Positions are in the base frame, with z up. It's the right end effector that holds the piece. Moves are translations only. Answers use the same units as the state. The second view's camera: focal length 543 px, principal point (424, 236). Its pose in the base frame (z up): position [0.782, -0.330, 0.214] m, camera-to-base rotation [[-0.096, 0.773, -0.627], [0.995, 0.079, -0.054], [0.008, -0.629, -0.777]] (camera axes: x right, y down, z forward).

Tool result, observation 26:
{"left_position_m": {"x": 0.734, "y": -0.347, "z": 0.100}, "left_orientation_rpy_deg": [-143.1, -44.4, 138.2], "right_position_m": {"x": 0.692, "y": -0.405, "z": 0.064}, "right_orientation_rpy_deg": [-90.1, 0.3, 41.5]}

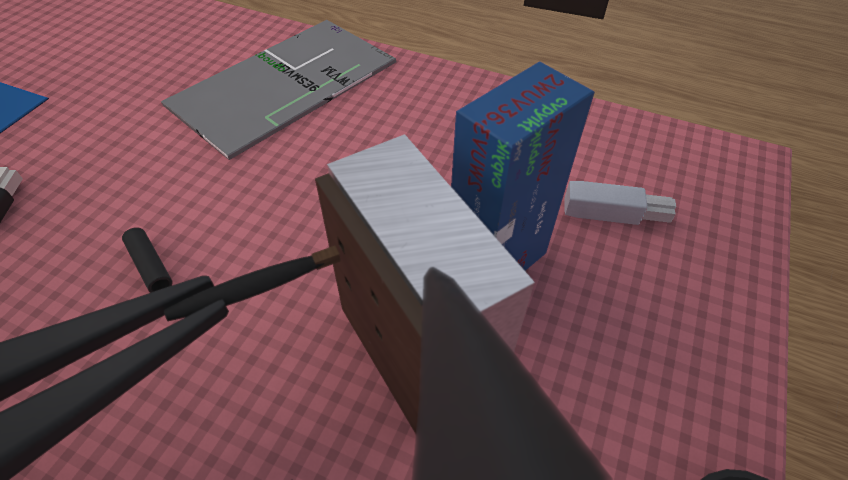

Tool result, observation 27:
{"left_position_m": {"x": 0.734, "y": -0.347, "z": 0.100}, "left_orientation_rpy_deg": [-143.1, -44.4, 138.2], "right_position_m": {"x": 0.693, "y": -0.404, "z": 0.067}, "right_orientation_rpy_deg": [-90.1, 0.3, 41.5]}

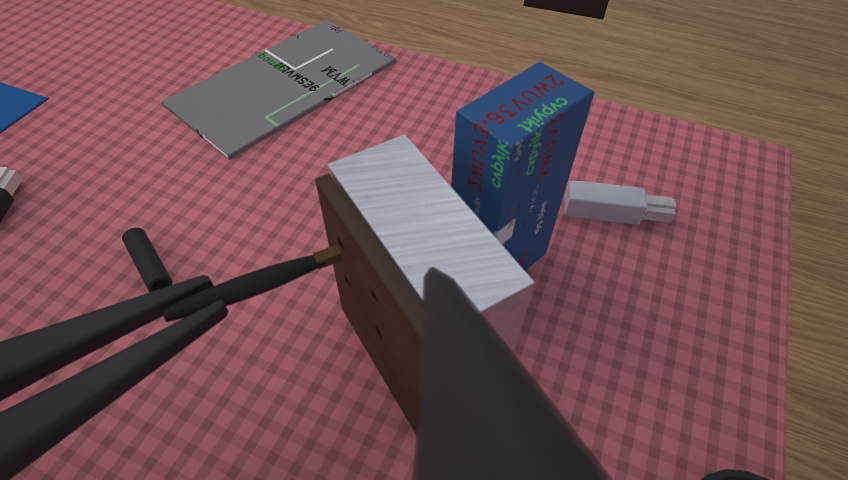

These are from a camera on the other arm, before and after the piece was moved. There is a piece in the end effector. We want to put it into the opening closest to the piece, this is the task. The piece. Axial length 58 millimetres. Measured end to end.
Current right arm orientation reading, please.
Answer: [-90.1, 0.3, 41.5]
